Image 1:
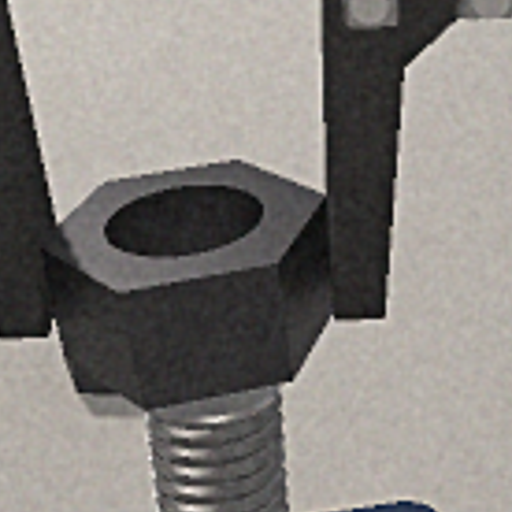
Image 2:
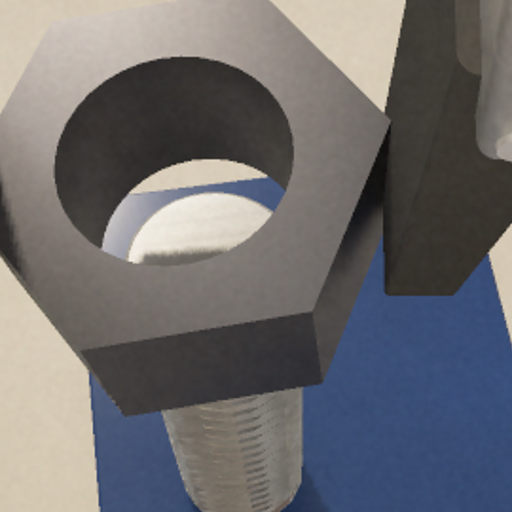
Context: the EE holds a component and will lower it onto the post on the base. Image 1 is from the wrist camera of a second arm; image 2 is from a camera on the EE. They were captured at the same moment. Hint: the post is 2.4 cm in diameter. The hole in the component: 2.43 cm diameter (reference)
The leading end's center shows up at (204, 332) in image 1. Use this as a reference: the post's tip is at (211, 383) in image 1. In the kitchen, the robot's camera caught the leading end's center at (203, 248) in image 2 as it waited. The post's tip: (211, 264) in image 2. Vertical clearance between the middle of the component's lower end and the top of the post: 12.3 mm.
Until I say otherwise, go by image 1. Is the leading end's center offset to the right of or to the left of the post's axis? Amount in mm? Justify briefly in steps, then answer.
Leading end at (204, 332), post at (211, 383)
Gap along the axis ≈ 12.3 mm
Pushed straight on, it lands at (210, 397)
Its miss has a component of 1.7 px to the left
Scale that way ≈ 6.03 px/mm
Offset = 1.7 / 6.03 = 0.3 mm
Final answer: Left, 0.3 mm

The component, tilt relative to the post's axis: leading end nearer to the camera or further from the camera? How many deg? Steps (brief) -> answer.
If it were straight, the component would be seen about 62° from end-on
It's seen about 59° from end-on
Its top leans 62 - 59 = 3° nearer to the camera, so its leading end points further from the camera
Final answer: Further, 3°

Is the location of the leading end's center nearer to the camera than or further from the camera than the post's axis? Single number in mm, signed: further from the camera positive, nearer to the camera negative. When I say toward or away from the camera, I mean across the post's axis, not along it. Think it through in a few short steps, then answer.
Image 1: leading end at (204, 332), post at (211, 383)
Image 2: leading end at (203, 248), post at (211, 264)
Let g be the gap along the axis, d the offset away from image 1's camera, and s the offset to the right in image 1
s ≈ -0.3 mm
In image 1 it looks 8.2 mm out along the axis: 0.86 g + 0.51 d = 8.2
In image 2 it looks 2.0 mm out along the axis: 0.49 g + 0.87 d - 0.07 s = 2.0
Solving: g = 12.3 mm, d = -4.6 mm
Final answer: -4.6

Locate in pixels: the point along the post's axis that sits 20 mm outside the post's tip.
(201, 276)

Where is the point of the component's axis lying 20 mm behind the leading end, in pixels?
(184, 221)

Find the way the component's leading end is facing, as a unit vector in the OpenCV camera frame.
[0.07, 0.85, 0.52]

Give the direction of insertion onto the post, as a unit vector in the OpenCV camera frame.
[0.01, 0.88, 0.47]

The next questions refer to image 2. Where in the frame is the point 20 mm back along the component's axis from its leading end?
(174, 159)

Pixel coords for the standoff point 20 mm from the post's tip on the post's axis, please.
(198, 178)

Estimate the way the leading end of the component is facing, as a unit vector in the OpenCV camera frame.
[0.07, 0.37, 0.93]

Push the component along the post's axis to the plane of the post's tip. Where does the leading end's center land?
(211, 297)
